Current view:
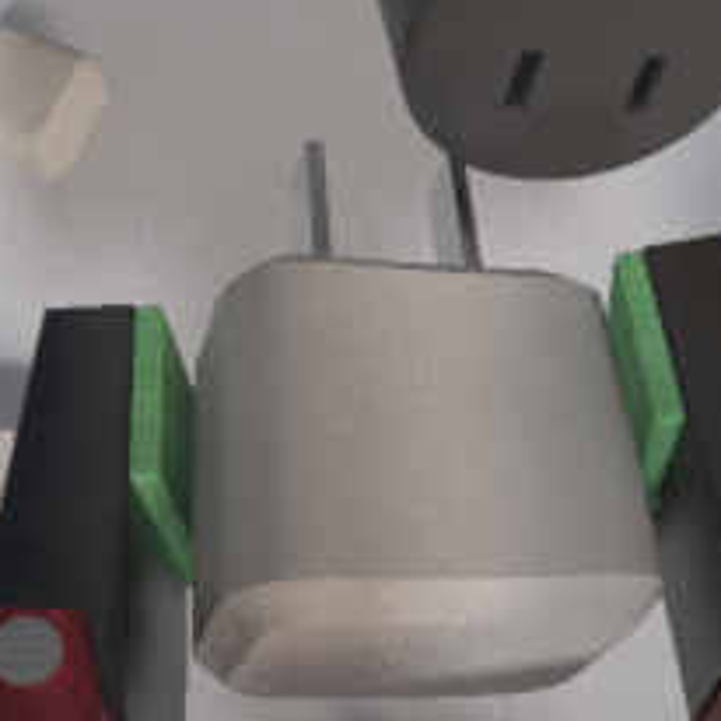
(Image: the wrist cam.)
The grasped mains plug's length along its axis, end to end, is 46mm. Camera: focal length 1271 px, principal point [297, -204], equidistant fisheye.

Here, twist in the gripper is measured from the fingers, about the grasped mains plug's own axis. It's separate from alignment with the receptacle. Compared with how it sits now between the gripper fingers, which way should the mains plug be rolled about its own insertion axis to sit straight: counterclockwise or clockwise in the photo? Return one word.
counterclockwise

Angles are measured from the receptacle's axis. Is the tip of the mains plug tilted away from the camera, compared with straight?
No

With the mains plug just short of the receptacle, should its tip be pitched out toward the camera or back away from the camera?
Back away from the camera

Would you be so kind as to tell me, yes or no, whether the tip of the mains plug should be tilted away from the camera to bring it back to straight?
Yes

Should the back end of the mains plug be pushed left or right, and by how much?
Right, 6°

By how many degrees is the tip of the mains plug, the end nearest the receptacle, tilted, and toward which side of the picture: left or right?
6° to the right

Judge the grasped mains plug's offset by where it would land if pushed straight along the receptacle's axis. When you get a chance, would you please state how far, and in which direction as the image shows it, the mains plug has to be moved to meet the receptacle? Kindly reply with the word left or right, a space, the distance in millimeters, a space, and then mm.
right 20.4 mm

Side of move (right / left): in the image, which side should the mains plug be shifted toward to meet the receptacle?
Right

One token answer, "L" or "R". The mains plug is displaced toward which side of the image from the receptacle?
L
